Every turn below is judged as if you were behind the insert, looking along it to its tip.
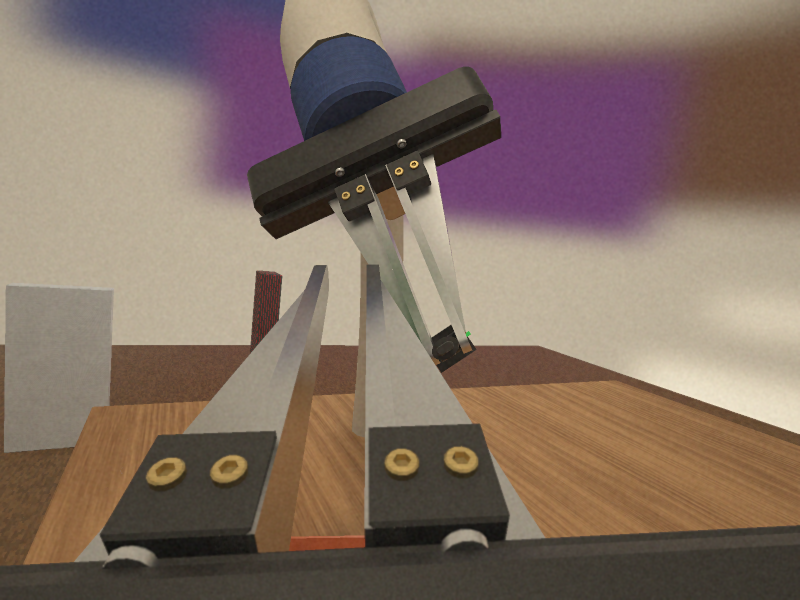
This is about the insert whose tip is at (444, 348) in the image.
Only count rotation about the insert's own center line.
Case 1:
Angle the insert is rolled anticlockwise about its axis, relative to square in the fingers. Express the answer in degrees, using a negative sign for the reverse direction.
-11.5
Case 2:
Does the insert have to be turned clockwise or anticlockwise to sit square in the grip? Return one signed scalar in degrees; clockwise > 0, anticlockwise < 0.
-11.5
